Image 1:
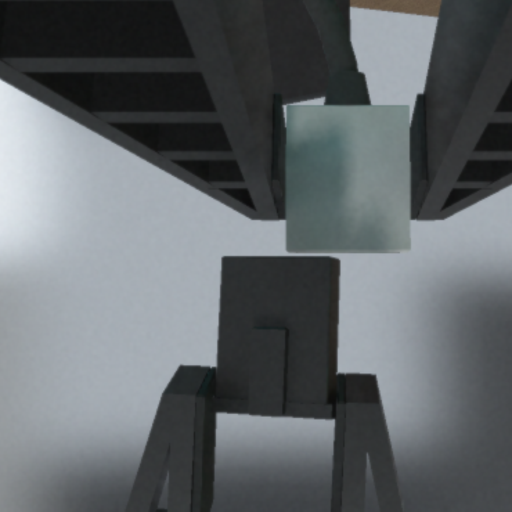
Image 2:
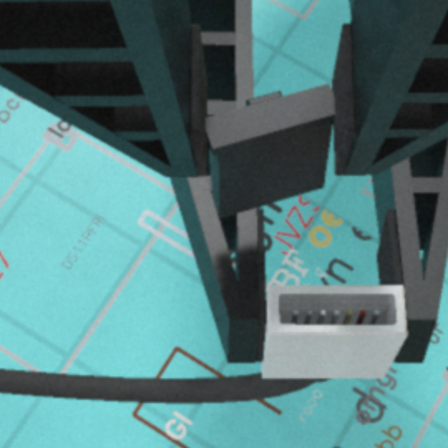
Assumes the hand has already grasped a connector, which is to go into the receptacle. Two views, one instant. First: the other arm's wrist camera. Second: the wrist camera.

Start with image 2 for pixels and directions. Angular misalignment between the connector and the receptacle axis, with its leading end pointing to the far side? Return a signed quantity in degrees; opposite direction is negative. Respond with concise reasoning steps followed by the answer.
If it were straight, the connector would be seen about 25° from end-on
It's seen about 28° from end-on
Its rear end leans 28 - 25 = 3° to the far side, so its leading end points to the near side
Answer: -3
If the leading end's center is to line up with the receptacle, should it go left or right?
Right
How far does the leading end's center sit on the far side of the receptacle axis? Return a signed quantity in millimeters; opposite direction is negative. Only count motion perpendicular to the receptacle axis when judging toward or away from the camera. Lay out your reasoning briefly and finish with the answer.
Image 2: leading end at (268, 191), receptacle at (337, 309)
Image 1: leading end at (280, 257), receptacle at (347, 252)
Let g be the gap along the axis, d the offset away from image 2's camera, and s the offset to the right in image 2
s ≈ -14.0 mm
In image 2 it looks 13.3 mm out along the axis: 0.34 g + 0.93 d + 0.12 s = 13.3
In image 1 it looks 0.6 mm out along the axis: 1.0 g - 0.02 d = 0.6
Solving: g = 0.9 mm, d = 15.8 mm
Answer: 15.8
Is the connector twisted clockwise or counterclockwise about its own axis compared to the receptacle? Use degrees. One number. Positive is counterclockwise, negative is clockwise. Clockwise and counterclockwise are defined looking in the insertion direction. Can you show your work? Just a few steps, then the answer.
Across its leading end, its midline runs from (215, 207) to (319, 176)
Matched to the receptacle, that would run from (212, 191) to (323, 191)
So it's rolled about 18° counterclockwise
Answer: 18
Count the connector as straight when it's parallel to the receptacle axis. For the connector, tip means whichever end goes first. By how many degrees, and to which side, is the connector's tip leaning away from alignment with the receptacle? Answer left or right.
2 degrees, right
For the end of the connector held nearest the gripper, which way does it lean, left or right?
left
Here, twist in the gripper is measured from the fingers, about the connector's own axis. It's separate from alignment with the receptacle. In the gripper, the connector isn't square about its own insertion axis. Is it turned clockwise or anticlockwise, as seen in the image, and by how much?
anticlockwise, 18°
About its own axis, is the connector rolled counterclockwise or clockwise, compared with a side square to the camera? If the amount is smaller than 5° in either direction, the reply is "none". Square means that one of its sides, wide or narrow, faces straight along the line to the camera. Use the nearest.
Counterclockwise
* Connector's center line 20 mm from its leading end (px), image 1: (275, 398)
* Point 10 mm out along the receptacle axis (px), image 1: (347, 314)
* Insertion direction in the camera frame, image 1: [0.00, -0.99, 0.11]
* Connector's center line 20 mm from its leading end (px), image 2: (271, 123)
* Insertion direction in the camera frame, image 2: [-0.04, 0.46, 0.89]
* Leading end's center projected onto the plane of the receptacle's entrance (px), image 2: (267, 194)
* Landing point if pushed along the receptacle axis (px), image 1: (280, 250)
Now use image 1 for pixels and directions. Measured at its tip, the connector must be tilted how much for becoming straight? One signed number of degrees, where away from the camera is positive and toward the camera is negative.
-3°
